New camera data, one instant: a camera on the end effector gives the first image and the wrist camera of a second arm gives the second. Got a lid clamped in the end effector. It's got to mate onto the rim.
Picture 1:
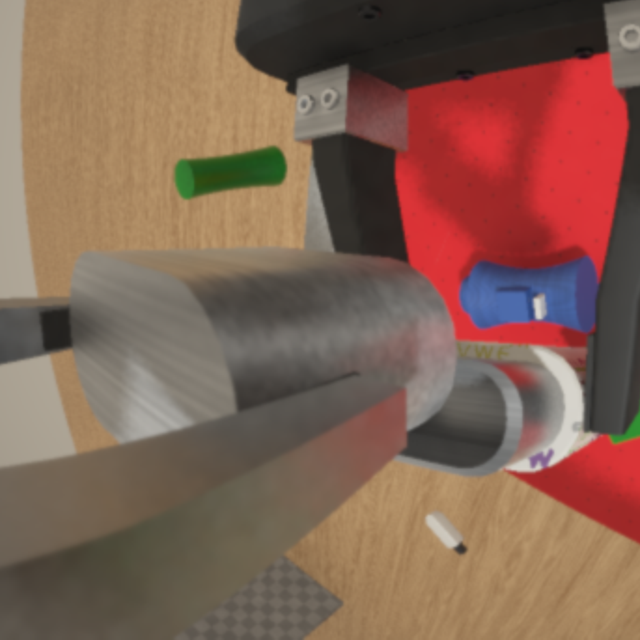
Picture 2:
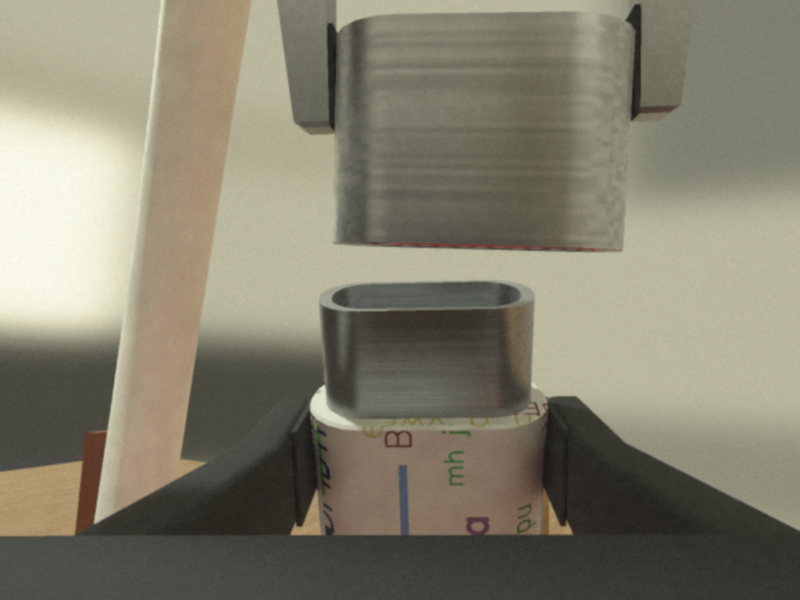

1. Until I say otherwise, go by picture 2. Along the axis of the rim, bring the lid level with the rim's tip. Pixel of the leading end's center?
(473, 313)
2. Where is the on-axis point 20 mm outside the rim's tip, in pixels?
(423, 185)
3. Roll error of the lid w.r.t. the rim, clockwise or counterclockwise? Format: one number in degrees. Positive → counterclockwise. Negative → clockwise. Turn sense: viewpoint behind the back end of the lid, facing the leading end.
-4
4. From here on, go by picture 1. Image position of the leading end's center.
(327, 329)
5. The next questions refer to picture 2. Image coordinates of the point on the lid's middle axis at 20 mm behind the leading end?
(478, 122)
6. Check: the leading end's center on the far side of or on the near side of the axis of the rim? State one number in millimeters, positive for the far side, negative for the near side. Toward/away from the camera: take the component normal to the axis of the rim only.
-10.9
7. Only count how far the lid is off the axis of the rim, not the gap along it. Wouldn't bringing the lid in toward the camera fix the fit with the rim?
No
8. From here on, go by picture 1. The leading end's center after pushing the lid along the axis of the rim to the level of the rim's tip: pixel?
(372, 335)
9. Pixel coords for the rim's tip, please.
(404, 408)
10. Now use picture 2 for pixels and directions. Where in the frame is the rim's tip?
(425, 294)
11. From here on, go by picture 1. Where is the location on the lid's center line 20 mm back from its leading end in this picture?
(215, 351)
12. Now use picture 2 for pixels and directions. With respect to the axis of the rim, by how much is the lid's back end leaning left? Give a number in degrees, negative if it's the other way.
-2
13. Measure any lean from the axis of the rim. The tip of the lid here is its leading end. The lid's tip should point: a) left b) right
b
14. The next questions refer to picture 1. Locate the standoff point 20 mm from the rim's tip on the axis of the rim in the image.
(317, 415)
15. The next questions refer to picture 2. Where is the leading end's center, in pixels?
(473, 248)
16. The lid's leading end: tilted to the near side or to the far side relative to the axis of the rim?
Near side
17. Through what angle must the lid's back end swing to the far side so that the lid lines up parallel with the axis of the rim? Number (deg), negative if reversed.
-14
